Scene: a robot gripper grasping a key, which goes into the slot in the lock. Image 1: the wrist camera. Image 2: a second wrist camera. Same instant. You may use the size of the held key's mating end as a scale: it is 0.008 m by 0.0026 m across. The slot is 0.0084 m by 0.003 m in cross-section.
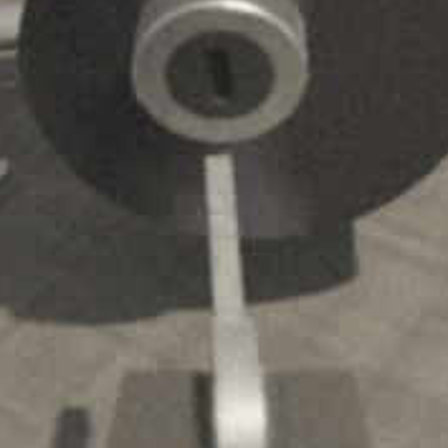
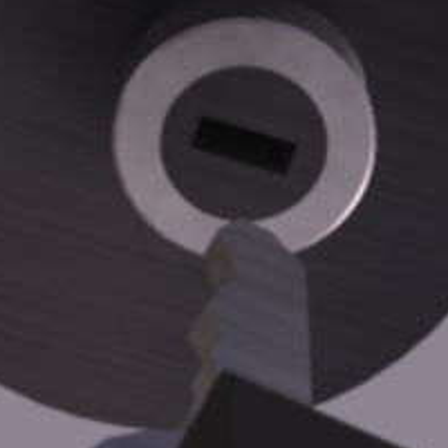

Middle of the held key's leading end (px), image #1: [217, 166]
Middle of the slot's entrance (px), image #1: [219, 76]
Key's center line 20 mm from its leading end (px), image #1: [226, 294]
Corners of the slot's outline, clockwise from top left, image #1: [202, 50], [226, 47], [236, 101], [213, 104]
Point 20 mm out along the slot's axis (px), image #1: [217, 181]
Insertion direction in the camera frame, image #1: [0.00, -0.59, 0.81]
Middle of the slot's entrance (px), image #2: [243, 145]
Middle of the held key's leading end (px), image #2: [247, 238]
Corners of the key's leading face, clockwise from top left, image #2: [240, 217], [270, 230], [254, 258], [224, 245]
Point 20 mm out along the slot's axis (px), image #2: [245, 252]
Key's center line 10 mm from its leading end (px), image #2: [245, 311]
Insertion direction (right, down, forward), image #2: [0.02, -0.37, 0.93]
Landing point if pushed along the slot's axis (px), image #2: [245, 146]
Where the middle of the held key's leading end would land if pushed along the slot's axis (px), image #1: [219, 75]
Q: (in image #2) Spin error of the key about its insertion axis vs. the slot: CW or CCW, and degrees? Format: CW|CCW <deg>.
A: CW 8.3
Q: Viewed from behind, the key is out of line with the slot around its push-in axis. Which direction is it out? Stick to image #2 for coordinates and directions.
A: Clockwise
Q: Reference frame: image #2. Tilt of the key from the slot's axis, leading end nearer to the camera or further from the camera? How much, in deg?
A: Nearer, 3.2°
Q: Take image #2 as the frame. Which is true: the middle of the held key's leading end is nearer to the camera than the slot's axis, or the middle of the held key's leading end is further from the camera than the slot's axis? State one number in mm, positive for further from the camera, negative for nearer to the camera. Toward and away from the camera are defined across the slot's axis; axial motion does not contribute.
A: 0.0
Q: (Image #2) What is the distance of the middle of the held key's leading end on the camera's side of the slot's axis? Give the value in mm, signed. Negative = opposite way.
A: 0.0
